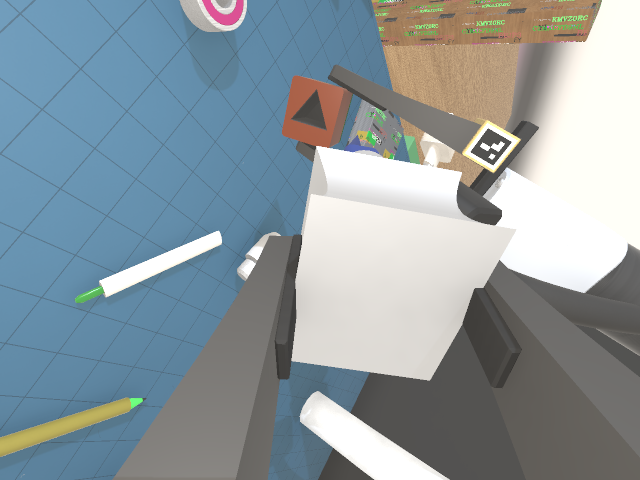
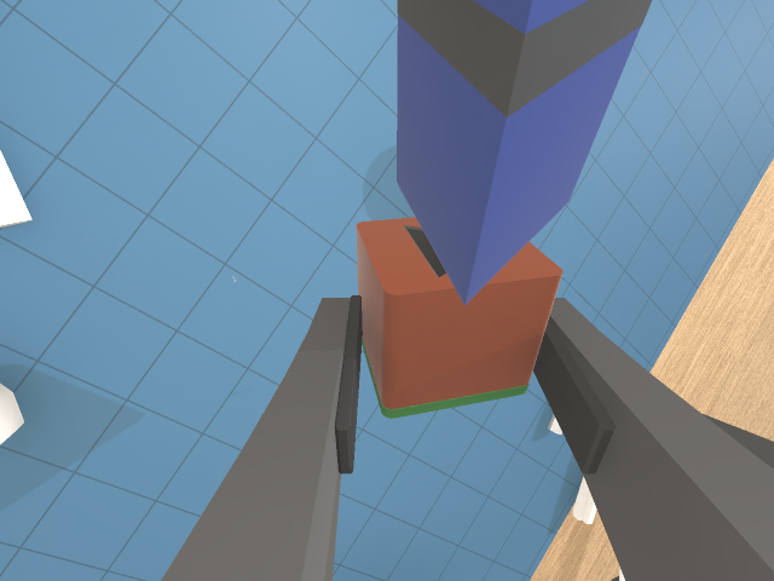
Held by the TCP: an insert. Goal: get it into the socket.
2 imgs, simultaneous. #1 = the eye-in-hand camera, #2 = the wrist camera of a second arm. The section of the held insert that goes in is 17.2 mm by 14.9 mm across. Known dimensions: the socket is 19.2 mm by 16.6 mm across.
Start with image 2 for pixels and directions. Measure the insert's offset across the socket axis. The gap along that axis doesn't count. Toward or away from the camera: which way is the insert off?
Toward the camera

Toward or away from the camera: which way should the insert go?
Away from the camera

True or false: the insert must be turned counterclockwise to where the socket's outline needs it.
False

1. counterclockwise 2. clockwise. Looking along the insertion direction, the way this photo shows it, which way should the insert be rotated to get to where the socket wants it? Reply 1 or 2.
2

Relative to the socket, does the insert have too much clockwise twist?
No.

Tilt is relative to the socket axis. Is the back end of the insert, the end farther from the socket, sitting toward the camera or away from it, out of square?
Toward the camera

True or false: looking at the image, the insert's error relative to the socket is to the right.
True
